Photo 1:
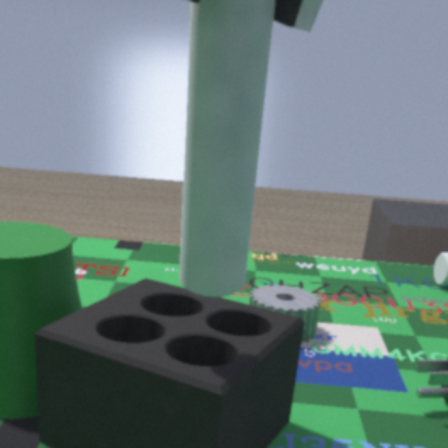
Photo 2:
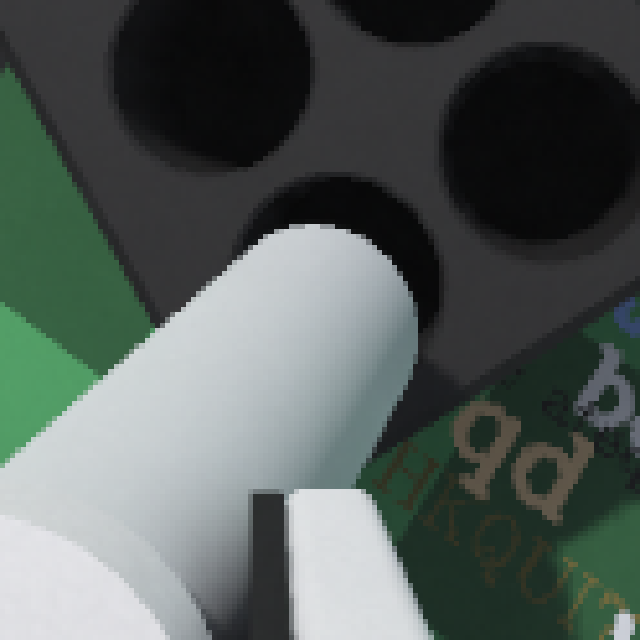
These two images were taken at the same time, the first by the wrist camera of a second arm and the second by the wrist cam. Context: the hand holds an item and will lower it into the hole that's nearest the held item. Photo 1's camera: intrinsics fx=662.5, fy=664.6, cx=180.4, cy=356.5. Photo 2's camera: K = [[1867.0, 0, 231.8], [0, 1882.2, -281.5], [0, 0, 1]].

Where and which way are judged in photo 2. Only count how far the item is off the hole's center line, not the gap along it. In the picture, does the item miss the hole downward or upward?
It misses downward in the picture.

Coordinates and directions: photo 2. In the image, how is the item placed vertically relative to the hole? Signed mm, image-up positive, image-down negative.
-2 mm

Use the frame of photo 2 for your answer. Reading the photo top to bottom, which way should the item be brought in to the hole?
Toward the top

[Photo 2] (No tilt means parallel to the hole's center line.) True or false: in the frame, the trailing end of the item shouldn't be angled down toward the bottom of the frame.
True

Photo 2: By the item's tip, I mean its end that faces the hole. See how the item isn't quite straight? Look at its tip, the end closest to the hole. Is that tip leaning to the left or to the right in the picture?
Right
